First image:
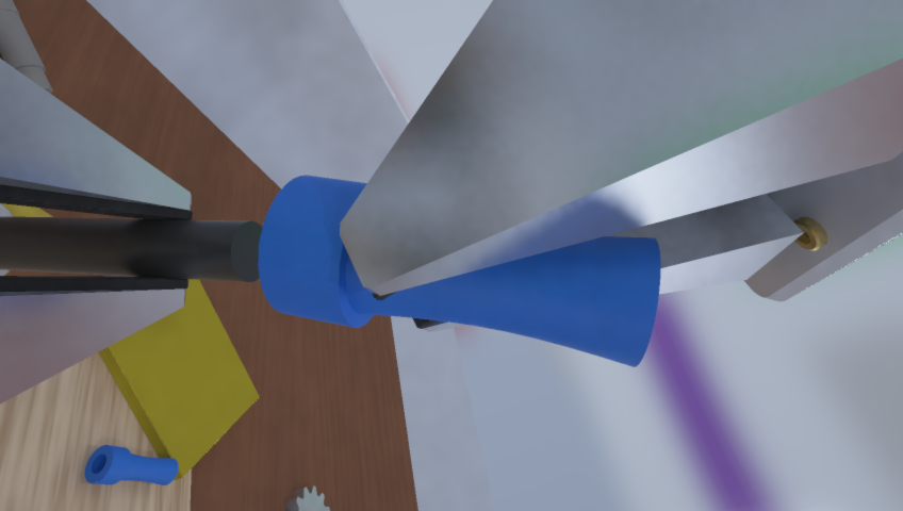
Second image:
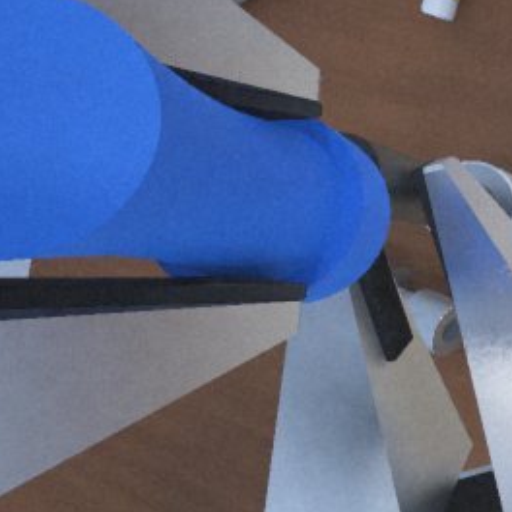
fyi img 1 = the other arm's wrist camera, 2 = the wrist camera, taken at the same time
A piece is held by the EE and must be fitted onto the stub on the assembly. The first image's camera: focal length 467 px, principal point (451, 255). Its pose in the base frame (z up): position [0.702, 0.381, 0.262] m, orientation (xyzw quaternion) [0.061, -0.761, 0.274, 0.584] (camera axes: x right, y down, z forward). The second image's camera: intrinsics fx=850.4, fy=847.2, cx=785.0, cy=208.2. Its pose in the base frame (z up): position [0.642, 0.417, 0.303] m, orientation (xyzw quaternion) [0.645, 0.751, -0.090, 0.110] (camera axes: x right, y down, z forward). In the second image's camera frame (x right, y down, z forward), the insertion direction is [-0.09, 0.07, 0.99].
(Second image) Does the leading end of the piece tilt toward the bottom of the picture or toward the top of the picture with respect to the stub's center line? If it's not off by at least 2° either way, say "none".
Down
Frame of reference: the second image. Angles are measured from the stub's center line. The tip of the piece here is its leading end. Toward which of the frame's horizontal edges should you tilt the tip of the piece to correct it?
Toward the top edge
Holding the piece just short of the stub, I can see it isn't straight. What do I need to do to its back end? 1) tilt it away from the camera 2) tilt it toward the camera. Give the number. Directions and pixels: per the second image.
1
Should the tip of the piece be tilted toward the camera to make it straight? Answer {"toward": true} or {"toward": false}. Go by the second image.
{"toward": true}
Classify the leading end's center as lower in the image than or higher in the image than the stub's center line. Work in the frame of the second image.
Lower
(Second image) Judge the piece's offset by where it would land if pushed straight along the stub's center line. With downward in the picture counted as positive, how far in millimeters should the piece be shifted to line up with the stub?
-6 mm
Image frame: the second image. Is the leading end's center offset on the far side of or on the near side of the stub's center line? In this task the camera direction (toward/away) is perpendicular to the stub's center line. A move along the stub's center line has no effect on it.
Near side
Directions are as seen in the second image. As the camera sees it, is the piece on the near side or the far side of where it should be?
the near side
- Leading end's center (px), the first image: (299, 244)
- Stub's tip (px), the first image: (251, 251)
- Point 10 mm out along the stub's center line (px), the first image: (310, 253)
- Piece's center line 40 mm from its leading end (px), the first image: (600, 295)
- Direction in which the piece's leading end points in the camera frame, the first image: [-0.97, -0.16, 0.20]
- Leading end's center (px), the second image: (294, 214)
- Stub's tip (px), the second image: (338, 171)
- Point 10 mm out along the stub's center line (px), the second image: (298, 160)
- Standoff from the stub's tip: 12 mm
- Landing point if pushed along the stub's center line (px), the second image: (340, 220)
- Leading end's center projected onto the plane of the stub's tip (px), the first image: (225, 242)
